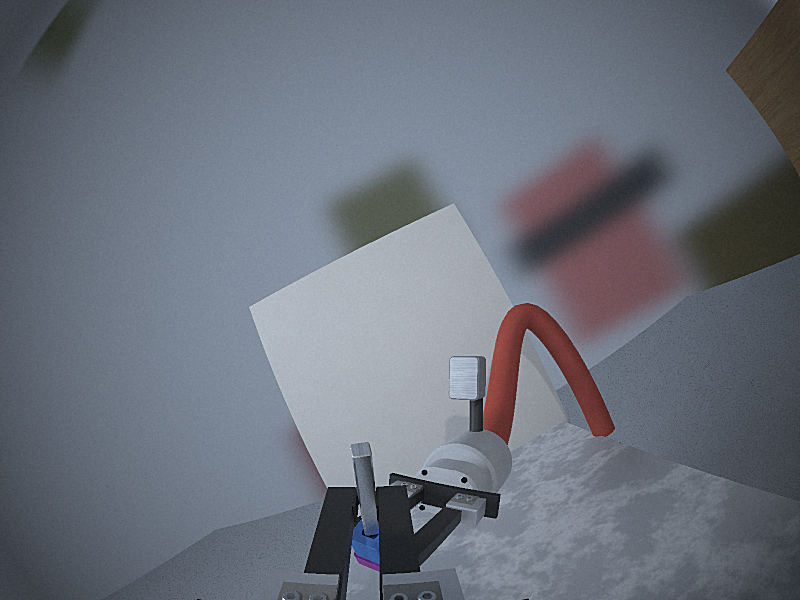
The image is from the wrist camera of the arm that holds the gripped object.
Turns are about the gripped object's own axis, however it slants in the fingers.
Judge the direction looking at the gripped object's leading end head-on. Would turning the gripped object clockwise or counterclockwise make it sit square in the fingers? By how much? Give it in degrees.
Counterclockwise, 9.6 deg
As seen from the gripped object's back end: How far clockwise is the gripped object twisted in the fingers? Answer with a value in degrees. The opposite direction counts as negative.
-9.6
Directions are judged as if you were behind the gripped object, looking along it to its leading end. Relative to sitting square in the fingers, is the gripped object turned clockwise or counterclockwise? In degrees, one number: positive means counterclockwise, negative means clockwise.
9.6
